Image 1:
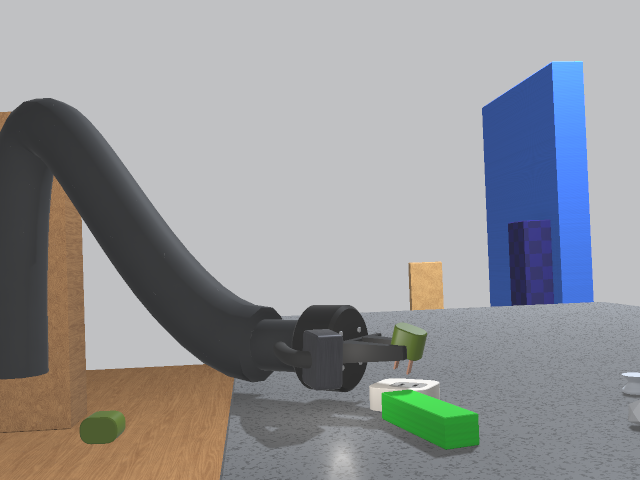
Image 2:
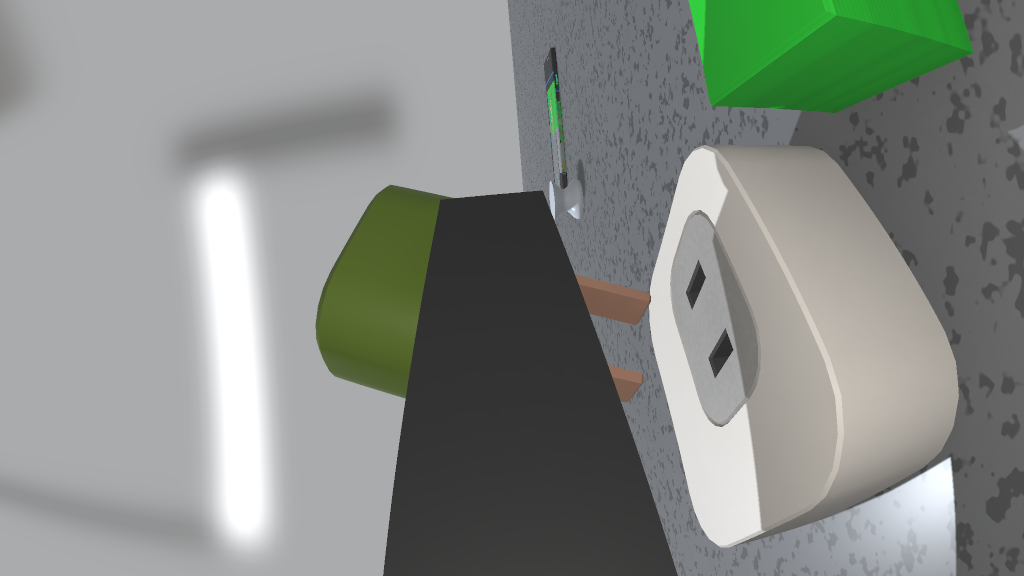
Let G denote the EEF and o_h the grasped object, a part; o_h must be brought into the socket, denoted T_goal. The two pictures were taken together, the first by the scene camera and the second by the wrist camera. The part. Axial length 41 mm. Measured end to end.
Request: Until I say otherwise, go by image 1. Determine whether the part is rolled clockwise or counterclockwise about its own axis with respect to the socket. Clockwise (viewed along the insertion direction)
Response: clockwise
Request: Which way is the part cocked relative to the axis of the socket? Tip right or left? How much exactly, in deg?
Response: 13 degrees left
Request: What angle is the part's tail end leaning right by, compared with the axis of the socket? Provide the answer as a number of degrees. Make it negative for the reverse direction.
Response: 13
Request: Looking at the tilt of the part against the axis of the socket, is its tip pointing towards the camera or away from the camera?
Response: away
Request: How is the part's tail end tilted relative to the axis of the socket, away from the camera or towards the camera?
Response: towards
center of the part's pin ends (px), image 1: (401, 371)
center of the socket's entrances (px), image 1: (408, 385)
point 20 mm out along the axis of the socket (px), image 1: (407, 362)
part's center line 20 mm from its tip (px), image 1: (406, 350)
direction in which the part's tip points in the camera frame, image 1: [-0.17, 0.95, 0.25]
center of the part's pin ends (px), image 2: (641, 347)
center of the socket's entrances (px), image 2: (707, 318)
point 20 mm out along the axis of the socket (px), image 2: (579, 332)
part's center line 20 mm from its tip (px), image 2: (499, 312)
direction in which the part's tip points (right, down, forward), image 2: [0.97, 0.24, -0.06]
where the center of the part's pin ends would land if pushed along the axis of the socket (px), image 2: (721, 337)
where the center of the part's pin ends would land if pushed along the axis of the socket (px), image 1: (402, 385)
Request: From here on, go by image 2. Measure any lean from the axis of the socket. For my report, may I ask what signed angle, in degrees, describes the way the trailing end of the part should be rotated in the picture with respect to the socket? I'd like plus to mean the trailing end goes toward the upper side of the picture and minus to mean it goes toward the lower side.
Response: -20°
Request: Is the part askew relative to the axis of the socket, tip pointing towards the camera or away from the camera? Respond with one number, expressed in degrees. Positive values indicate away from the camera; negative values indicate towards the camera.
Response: -3
